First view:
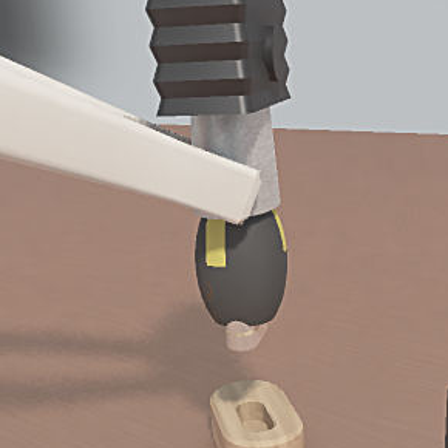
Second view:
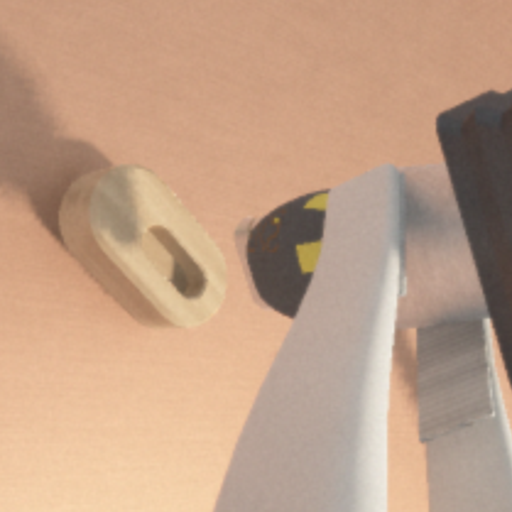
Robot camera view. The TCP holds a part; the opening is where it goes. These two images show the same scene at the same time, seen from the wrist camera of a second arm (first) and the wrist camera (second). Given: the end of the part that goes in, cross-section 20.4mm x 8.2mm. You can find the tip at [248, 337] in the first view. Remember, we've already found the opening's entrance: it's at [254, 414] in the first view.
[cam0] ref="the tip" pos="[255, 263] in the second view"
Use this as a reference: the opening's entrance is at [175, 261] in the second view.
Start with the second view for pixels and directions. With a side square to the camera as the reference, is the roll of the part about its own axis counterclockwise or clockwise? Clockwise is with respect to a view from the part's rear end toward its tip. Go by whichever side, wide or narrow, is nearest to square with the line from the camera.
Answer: Counterclockwise
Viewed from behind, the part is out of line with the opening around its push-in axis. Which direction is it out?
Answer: Clockwise
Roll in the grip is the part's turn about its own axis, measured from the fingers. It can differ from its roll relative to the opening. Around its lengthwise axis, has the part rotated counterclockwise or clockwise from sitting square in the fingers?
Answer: Clockwise
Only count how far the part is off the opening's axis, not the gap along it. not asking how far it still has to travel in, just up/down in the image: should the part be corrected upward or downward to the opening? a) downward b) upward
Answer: b
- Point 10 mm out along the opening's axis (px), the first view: [252, 382]
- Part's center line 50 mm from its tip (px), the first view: [234, 153]
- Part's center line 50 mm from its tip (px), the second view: [448, 242]
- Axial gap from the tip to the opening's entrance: 24.7 mm
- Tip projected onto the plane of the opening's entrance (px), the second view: [180, 272]
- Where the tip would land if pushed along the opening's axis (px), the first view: [254, 419]
